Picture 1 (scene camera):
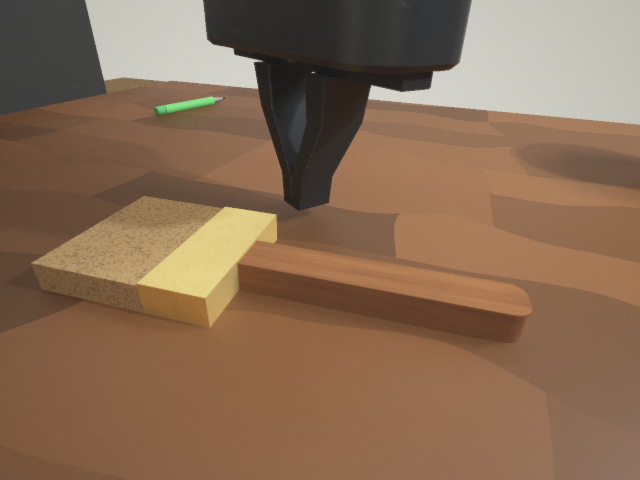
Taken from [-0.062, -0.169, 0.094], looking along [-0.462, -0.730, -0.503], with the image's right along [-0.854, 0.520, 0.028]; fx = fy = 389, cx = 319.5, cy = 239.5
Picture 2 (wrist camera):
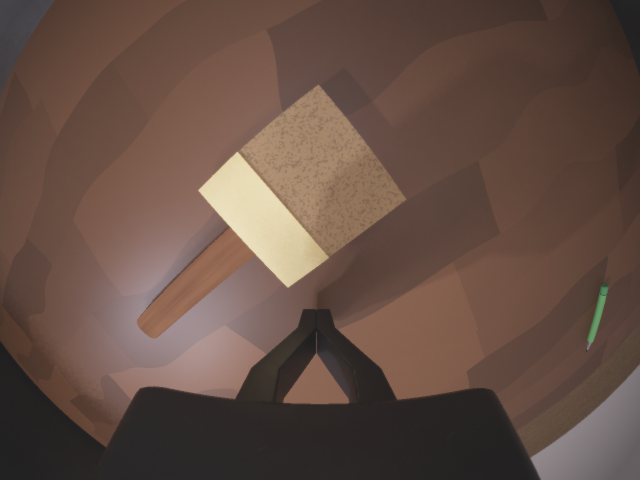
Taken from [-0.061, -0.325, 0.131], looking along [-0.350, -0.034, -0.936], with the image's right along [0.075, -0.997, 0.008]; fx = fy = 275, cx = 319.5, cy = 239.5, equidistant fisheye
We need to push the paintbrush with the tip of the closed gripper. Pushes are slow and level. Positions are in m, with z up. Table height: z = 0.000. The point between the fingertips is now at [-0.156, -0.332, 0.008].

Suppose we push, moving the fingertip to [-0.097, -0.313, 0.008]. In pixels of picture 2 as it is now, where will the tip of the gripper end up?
[286, 217]

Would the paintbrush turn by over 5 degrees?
Yes
